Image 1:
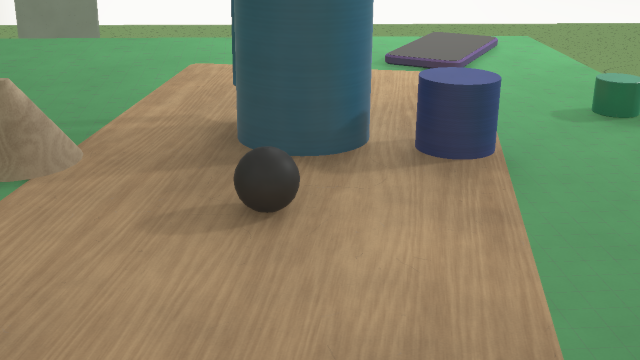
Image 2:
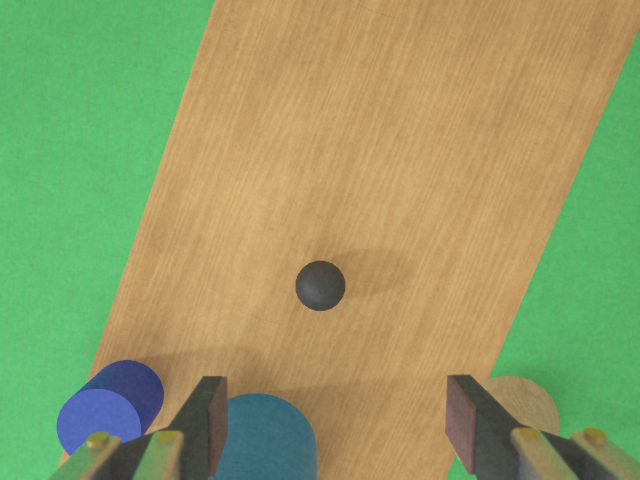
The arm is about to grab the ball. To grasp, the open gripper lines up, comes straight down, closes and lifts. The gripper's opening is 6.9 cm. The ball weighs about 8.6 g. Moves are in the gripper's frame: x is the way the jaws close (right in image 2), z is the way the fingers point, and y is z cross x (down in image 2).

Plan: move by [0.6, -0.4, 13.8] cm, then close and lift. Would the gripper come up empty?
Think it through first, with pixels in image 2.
Open fingertips: [275, 292] and [388, 292]
Their height above the table: 1.2 cm
Way in: clear.
The fingers overlap it by 1.8 cm from their tips.
Width at the pads: 2.9 cm
Once gripped, the pads press on it head-on.
Weight: about 8.6 g
Center of mass: [320, 285], 0.5 cm horizontally from the middle of where it's gripped
The pads can hold that.
Answer: No.
